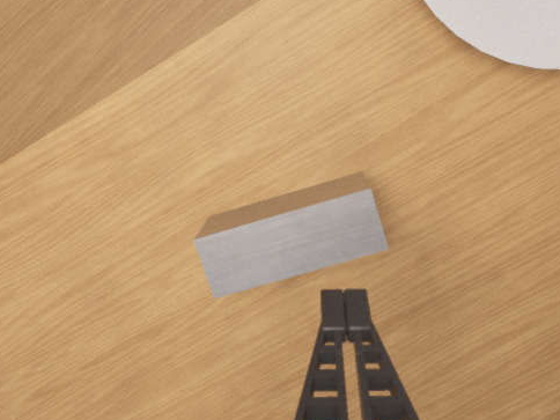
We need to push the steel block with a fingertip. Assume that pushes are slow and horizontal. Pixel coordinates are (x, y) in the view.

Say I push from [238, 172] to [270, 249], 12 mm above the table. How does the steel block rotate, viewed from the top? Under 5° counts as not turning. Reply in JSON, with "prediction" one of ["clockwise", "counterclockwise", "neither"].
{"prediction": "counterclockwise"}
